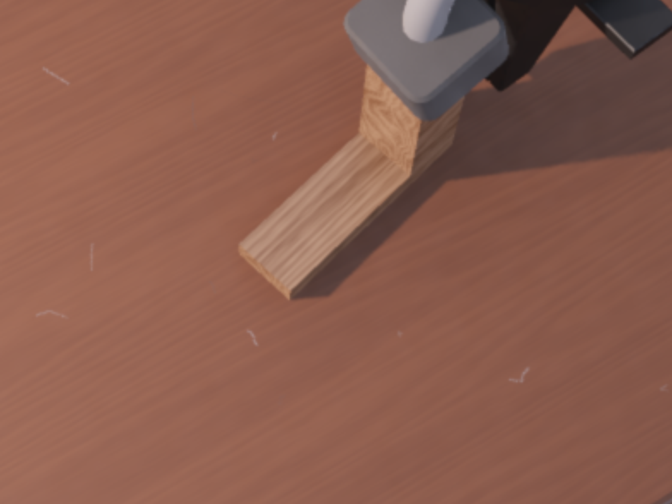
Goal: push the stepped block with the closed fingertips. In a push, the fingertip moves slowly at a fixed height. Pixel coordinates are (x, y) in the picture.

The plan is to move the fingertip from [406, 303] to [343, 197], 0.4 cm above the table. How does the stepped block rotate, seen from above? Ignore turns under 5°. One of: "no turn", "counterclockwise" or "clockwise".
clockwise
